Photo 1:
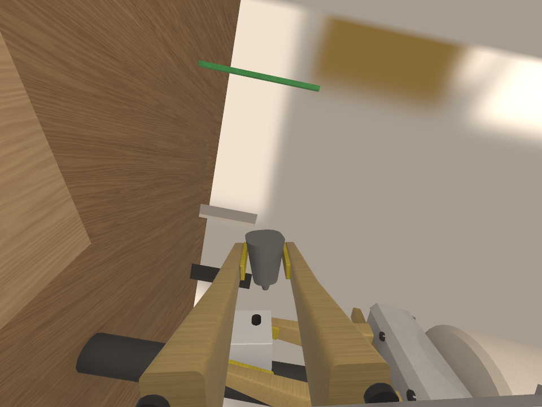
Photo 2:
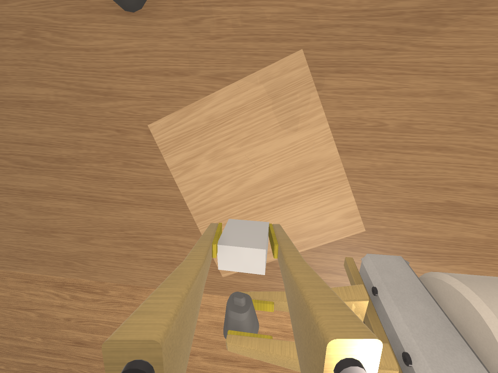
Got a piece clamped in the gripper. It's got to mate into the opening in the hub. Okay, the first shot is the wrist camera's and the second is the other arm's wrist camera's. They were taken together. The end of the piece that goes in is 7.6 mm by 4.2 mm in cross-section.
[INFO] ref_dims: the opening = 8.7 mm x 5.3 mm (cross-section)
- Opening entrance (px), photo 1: (256, 319)
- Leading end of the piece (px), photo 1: (264, 286)
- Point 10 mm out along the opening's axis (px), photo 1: (256, 303)
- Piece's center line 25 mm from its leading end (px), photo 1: (264, 243)
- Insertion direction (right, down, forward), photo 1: [-0.03, 0.98, 0.18]
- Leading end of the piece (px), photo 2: (238, 295)
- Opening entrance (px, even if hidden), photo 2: (236, 260)
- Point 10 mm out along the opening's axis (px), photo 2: (237, 274)
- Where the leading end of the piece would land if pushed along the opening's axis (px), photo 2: (238, 266)
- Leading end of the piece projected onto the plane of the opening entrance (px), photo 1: (263, 321)
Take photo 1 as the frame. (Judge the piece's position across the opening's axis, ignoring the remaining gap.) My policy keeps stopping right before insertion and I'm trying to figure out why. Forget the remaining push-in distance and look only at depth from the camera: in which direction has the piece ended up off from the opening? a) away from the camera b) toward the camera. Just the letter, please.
b
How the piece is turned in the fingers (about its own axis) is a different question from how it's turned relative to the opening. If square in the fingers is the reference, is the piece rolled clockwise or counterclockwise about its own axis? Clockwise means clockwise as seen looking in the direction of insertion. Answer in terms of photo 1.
Counterclockwise
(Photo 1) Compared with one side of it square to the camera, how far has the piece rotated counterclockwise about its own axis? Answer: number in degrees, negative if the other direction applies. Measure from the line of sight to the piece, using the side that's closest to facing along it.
11
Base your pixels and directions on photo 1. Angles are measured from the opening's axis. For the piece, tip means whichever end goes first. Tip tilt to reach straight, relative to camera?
2° toward the camera.
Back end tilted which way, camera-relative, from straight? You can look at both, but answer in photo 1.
Toward the camera.
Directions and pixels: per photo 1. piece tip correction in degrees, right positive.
-2
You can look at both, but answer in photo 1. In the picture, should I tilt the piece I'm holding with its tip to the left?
Yes
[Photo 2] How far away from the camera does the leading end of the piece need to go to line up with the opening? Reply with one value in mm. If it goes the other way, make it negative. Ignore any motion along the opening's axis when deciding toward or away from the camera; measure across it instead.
4.4
